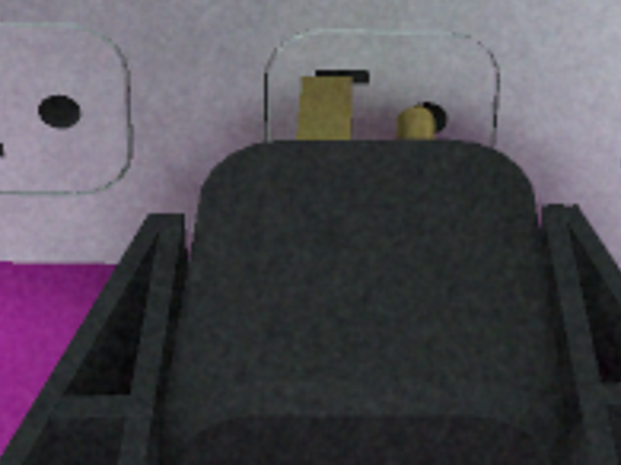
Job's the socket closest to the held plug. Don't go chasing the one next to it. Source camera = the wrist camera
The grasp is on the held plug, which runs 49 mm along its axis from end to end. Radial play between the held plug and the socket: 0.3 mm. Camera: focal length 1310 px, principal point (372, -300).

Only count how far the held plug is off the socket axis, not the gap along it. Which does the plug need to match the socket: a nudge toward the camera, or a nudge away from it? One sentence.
It needs a nudge away from the camera.
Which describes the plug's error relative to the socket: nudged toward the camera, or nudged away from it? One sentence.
It's nudged toward the camera.
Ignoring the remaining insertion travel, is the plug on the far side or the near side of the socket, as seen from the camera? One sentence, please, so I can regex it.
It is on the near side.
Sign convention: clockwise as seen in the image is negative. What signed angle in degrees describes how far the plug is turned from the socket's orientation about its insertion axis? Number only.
3
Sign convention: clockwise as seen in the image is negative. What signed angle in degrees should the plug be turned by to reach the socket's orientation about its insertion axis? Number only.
-3
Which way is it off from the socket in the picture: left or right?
Left
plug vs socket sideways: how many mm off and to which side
1.5 mm, left
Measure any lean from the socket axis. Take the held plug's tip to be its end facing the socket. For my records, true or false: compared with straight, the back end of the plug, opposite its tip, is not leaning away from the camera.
False
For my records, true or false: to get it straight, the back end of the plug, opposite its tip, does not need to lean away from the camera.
True
